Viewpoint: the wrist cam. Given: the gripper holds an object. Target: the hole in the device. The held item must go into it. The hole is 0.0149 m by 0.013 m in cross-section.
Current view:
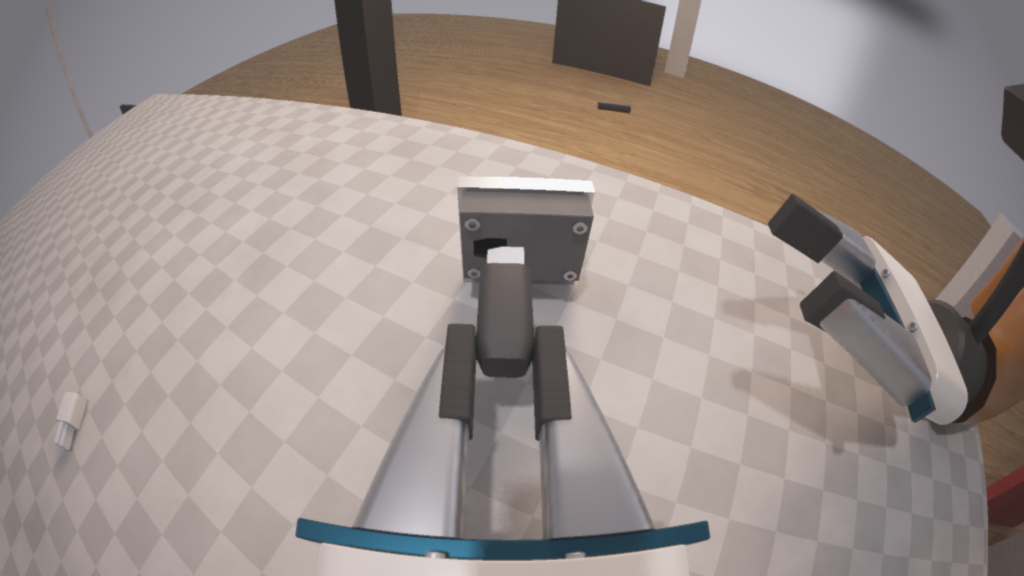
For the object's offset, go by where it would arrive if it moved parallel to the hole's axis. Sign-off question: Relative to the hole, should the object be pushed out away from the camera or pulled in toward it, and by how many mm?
Out away from the camera, 7 mm
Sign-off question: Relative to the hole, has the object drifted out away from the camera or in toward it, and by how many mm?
In toward the camera, 7 mm
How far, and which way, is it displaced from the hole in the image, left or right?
7 mm right
